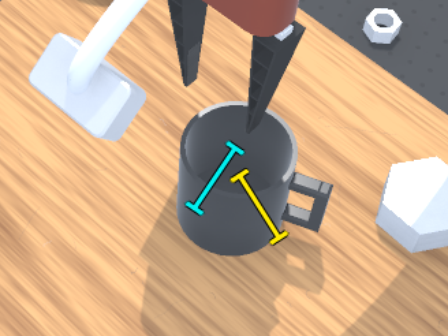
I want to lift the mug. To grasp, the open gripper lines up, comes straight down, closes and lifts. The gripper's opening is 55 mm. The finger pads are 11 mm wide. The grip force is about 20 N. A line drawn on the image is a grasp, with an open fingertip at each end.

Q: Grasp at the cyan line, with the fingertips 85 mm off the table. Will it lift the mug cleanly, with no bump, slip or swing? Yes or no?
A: No
